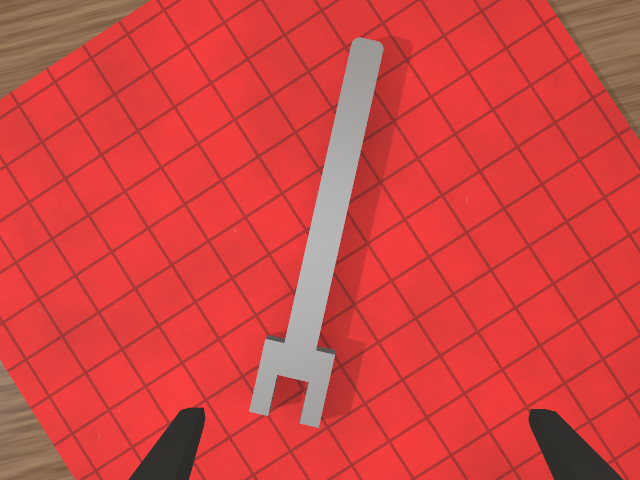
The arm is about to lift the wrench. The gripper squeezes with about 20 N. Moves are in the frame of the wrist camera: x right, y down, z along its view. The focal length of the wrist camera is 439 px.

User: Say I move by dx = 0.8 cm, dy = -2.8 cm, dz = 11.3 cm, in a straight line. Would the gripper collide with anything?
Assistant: No.

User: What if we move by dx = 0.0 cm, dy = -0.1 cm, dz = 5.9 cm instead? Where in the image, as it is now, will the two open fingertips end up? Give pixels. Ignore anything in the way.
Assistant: (241, 354) and (461, 354)

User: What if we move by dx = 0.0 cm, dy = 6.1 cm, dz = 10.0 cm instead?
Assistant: (255, 453) and (434, 455)
